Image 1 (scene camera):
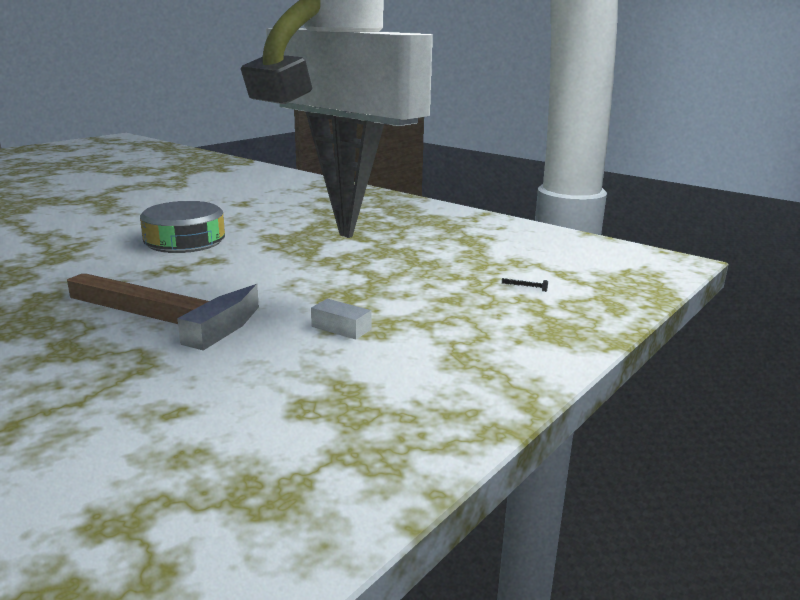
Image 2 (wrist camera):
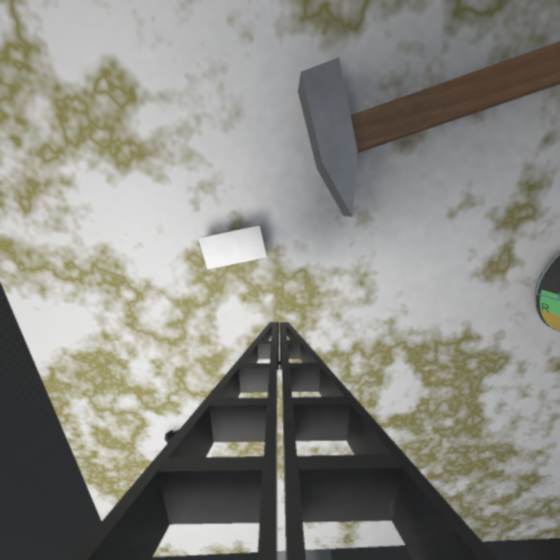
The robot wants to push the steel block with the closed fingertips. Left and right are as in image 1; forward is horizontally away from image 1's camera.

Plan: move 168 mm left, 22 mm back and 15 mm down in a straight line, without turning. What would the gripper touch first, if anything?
Nothing
